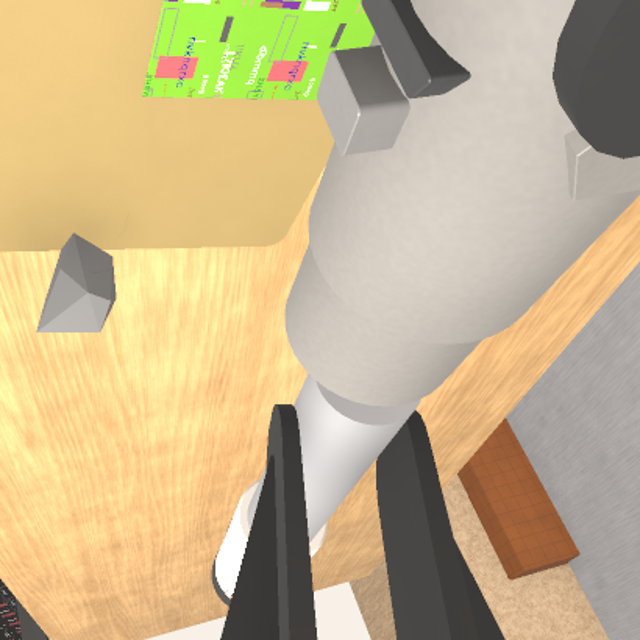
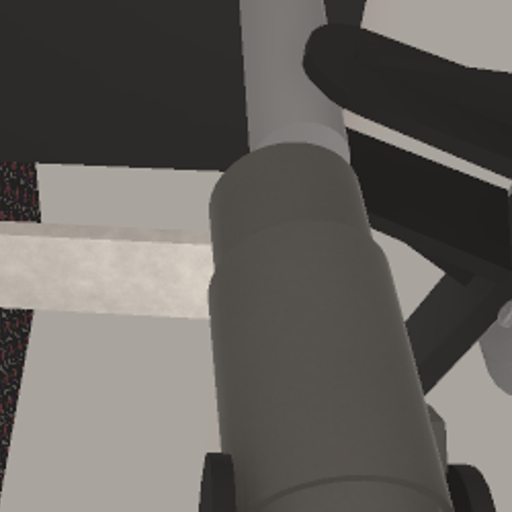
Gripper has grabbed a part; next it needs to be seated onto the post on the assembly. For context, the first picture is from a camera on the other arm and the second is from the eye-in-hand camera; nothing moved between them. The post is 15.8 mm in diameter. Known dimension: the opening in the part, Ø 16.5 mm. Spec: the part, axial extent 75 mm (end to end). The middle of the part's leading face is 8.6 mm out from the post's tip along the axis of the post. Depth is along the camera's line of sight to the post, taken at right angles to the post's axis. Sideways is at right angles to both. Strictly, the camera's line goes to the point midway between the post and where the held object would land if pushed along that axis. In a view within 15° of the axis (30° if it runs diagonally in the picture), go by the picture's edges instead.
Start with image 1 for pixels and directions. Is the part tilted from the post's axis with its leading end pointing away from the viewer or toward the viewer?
away
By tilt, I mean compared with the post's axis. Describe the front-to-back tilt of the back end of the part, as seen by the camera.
Leaning toward the camera
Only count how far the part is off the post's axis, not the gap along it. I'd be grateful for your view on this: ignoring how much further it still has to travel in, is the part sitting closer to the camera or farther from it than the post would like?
farther
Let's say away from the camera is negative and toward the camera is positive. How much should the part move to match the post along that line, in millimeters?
+1 mm
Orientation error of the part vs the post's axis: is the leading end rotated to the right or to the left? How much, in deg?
left, 2°
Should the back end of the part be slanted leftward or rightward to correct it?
It should be slanted leftward.
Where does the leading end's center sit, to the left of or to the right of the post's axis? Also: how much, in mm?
left, 3 mm
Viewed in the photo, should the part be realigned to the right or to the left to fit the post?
Right
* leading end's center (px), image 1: [370, 326]
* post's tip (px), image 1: [369, 374]
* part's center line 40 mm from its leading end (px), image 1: [514, 95]
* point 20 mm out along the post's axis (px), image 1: [417, 294]
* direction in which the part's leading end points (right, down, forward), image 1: [-0.07, 0.43, 0.90]
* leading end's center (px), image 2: [283, 204]
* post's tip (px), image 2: [300, 164]
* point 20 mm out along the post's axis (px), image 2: [310, 247]
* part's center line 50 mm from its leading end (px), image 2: [327, 461]
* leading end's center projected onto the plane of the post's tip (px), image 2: [280, 170]
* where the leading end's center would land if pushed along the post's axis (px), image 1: [353, 358]
